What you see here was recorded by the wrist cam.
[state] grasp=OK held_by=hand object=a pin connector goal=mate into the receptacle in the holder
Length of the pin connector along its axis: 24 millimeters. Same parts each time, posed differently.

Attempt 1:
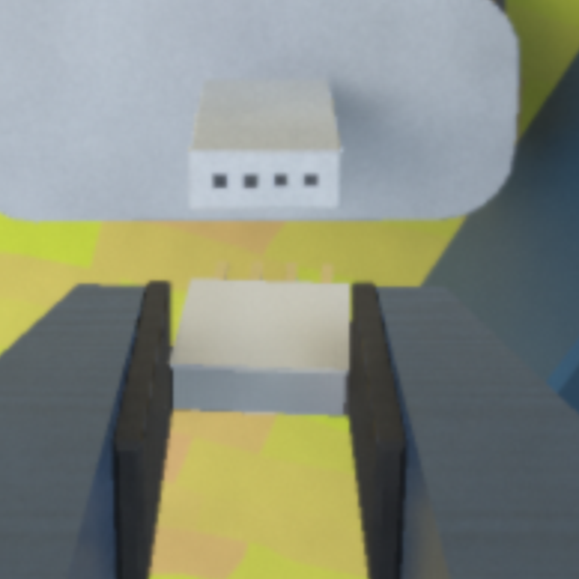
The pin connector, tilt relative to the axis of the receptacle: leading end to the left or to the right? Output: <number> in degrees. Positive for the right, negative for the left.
3.6
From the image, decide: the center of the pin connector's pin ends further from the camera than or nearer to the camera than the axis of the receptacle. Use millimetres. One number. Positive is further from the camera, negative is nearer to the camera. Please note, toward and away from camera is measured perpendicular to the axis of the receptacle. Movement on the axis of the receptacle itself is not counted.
1.7
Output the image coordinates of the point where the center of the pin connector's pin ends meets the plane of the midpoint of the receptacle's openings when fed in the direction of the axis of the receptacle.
[273, 195]

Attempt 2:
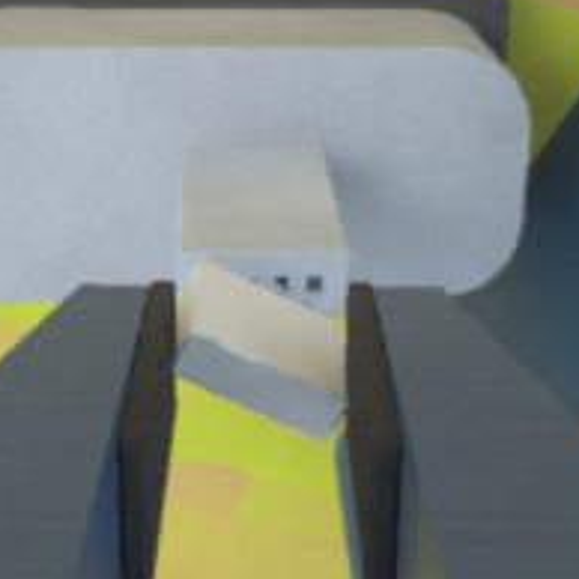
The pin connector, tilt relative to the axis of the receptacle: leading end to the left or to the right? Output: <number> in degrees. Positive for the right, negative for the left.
2.4
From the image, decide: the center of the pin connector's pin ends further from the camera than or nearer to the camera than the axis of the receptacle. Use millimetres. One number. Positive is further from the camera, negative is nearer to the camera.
-1.8
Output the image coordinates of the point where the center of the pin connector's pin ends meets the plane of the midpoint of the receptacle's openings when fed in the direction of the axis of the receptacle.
[259, 268]

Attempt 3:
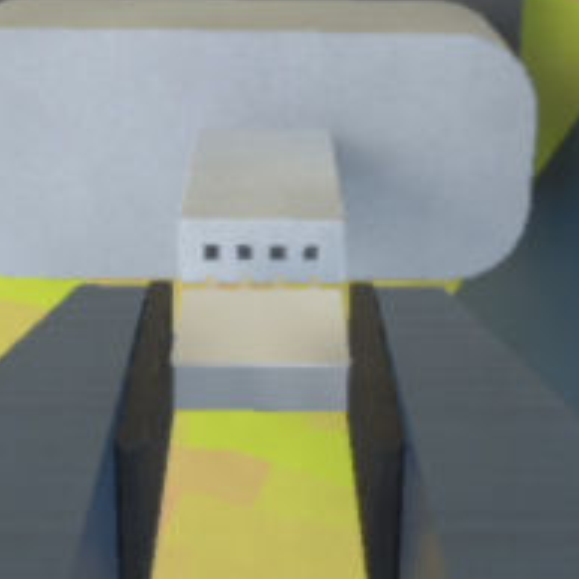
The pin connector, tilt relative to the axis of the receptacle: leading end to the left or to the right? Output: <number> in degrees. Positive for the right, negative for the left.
0.0
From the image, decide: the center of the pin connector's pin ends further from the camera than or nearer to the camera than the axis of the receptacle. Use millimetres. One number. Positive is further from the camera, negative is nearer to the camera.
0.0
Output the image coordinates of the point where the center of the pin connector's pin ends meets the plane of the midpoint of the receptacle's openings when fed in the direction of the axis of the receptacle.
[261, 253]

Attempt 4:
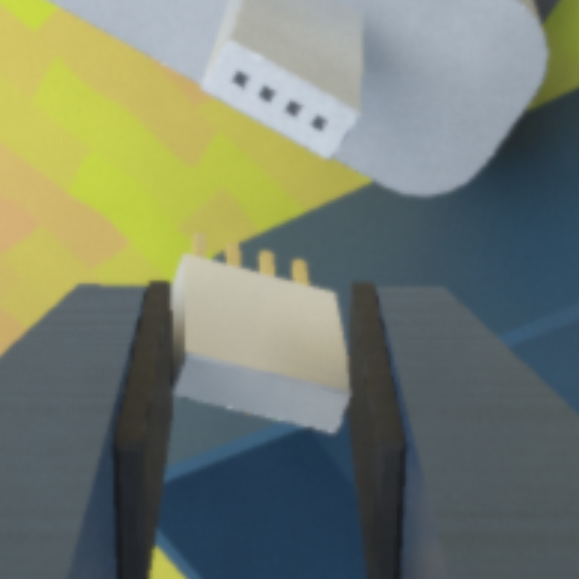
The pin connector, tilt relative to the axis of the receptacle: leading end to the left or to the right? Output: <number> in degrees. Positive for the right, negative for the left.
-7.8
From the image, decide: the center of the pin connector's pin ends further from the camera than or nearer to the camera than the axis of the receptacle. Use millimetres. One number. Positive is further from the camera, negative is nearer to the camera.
5.4
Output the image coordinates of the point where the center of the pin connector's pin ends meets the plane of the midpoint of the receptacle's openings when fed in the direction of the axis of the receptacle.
[268, 143]

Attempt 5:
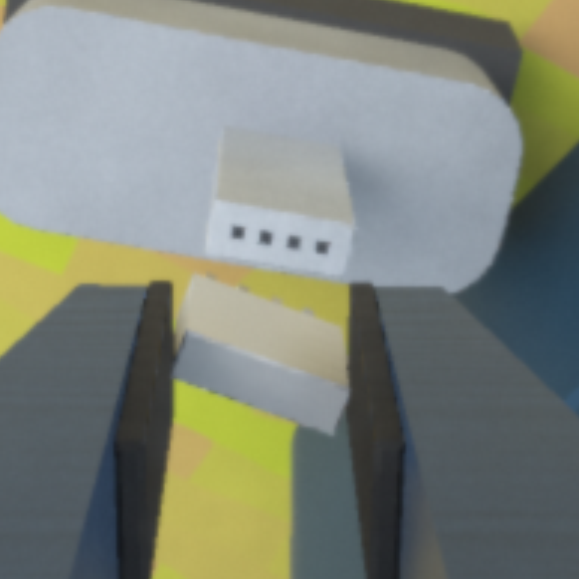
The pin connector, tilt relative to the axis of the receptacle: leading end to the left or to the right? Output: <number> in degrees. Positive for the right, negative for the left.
-0.7
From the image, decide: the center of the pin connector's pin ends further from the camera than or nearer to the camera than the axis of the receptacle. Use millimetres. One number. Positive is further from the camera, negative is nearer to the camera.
-4.5
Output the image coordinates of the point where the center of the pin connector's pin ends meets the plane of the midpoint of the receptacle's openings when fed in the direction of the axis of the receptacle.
[259, 206]

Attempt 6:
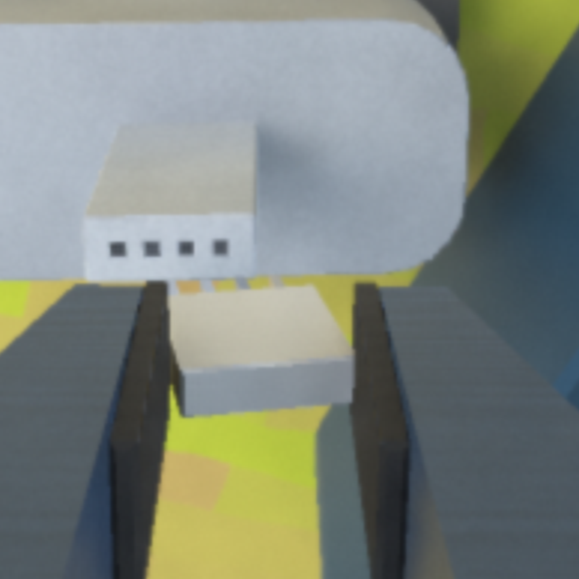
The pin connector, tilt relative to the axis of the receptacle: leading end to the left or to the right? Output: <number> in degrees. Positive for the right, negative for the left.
-11.1
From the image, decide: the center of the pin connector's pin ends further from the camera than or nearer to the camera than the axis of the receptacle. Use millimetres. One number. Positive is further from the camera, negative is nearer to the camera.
1.2
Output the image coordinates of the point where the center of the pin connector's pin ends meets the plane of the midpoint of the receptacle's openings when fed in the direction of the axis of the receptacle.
[223, 267]

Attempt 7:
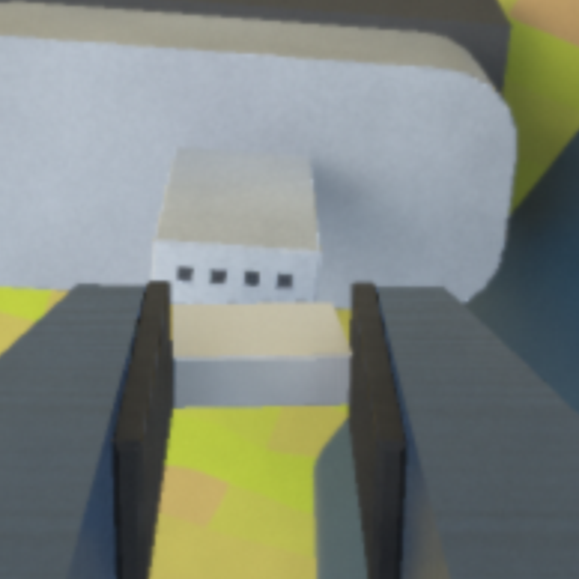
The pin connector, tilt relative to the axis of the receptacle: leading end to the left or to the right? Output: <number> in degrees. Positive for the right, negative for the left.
-3.0
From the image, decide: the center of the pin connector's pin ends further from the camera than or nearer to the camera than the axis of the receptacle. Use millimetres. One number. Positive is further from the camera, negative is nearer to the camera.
0.1
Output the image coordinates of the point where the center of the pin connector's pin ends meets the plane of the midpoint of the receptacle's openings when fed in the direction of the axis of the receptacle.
[249, 280]

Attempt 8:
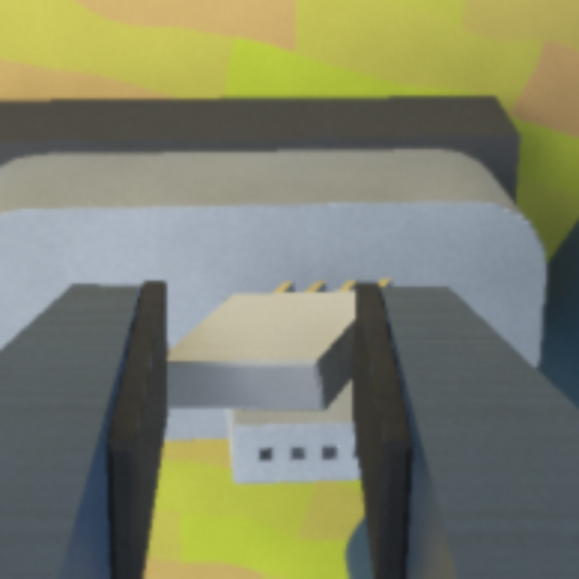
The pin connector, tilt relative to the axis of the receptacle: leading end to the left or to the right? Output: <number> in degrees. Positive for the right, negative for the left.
26.5
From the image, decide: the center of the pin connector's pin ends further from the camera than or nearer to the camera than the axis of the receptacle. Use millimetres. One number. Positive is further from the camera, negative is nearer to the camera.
-21.6
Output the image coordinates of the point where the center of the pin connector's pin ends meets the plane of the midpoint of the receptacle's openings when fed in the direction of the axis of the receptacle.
[329, 261]
